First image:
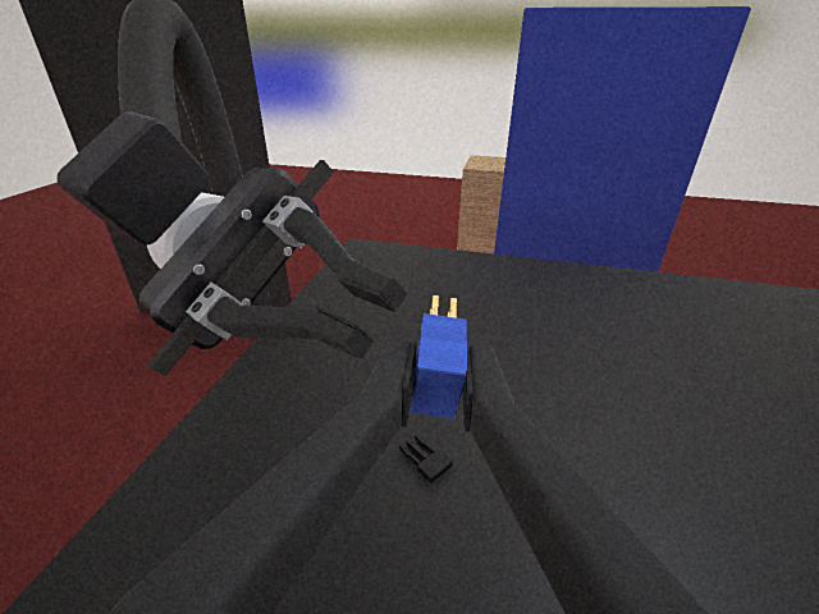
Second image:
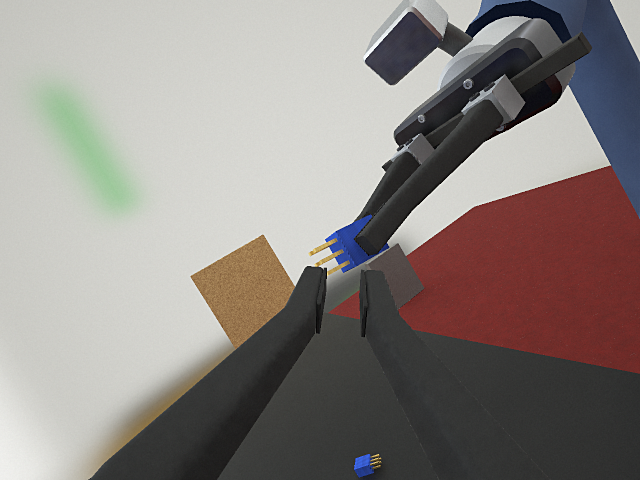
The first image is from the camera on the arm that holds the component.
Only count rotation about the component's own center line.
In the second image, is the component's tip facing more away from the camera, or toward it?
toward
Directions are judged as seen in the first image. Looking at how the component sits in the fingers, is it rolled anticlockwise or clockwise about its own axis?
clockwise
